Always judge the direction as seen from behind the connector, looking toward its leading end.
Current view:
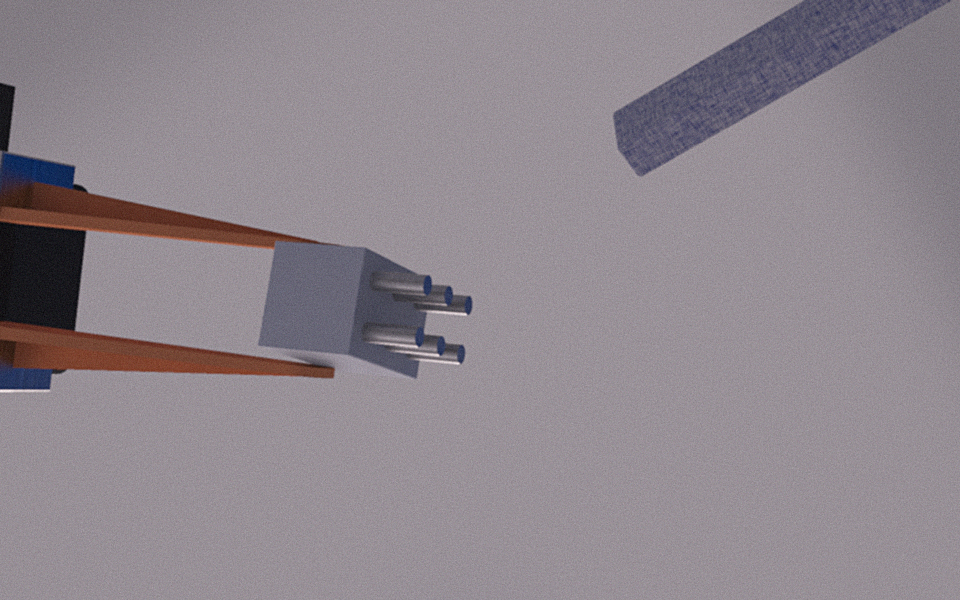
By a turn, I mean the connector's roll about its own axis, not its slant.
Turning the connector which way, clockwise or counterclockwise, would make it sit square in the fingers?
clockwise

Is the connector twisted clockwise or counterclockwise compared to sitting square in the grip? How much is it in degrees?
counterclockwise, 8°
